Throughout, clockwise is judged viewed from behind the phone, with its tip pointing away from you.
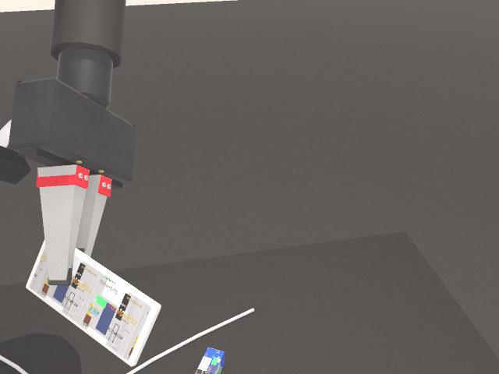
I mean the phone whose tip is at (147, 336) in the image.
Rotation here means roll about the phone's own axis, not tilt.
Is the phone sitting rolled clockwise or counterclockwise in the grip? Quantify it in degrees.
clockwise, 10 degrees
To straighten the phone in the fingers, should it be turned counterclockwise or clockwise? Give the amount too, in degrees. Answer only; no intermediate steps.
counterclockwise, 10 degrees
